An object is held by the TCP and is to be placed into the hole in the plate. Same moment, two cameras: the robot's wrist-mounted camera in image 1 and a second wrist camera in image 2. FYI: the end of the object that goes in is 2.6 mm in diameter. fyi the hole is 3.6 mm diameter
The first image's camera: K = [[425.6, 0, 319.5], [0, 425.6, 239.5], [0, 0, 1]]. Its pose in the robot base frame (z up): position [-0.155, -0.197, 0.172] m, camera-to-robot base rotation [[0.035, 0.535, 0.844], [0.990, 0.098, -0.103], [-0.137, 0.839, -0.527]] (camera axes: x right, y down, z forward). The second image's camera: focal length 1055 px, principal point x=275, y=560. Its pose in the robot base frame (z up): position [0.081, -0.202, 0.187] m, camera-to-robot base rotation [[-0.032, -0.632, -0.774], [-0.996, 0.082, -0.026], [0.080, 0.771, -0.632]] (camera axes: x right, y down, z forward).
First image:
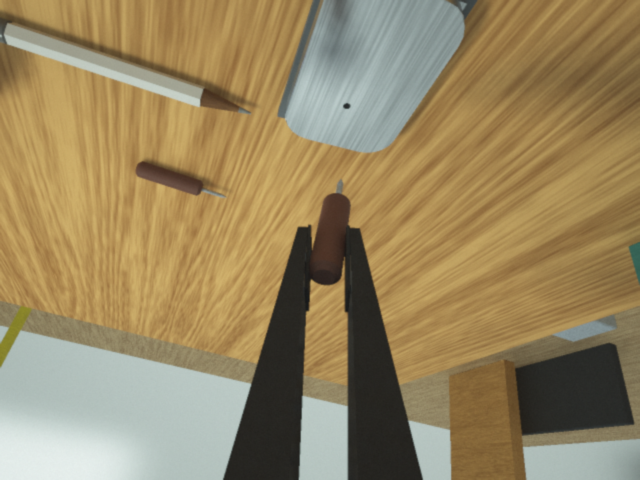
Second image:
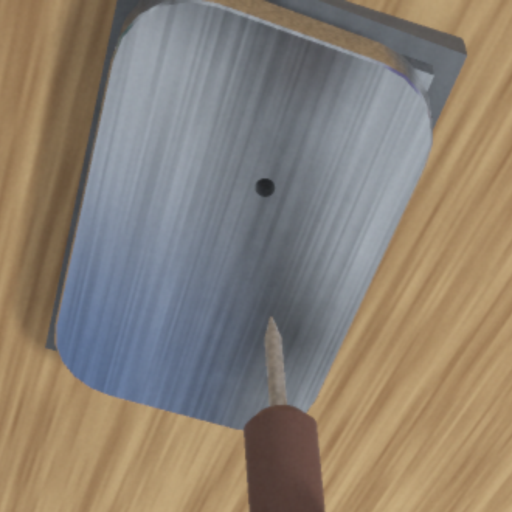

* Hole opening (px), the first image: x=346, y=106
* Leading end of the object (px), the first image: x=341, y=179
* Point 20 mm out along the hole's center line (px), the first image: x=347, y=138
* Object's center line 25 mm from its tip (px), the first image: x=335, y=213
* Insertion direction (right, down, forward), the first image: [0.03, -0.87, 0.50]
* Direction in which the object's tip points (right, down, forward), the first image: [0.13, -0.62, 0.77]
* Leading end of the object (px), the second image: x=271, y=316
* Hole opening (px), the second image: x=264, y=187
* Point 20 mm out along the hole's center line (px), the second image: x=260, y=249
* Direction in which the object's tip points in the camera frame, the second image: [-0.07, -0.93, 0.35]
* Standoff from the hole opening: 41.1 mm
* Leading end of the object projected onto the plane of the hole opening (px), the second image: x=278, y=179
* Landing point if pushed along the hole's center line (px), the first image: x=341, y=108
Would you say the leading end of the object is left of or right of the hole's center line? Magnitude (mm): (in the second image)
2.3 mm right
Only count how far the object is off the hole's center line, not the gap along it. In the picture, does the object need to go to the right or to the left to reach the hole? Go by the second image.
It needs to go to the left.
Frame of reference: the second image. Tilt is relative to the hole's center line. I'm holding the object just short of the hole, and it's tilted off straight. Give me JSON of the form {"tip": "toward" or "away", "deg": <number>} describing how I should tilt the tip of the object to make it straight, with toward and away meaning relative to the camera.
{"tip": "away", "deg": 21}
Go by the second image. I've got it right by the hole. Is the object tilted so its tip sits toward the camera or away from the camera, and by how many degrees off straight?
Tip toward the camera, 21°
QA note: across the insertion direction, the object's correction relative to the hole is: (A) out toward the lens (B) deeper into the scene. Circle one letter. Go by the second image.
B
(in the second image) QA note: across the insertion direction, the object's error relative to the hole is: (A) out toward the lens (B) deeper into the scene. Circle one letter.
A
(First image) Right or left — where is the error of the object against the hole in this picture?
Left
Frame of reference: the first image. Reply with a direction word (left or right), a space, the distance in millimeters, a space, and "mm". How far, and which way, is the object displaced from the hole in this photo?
left 2.5 mm
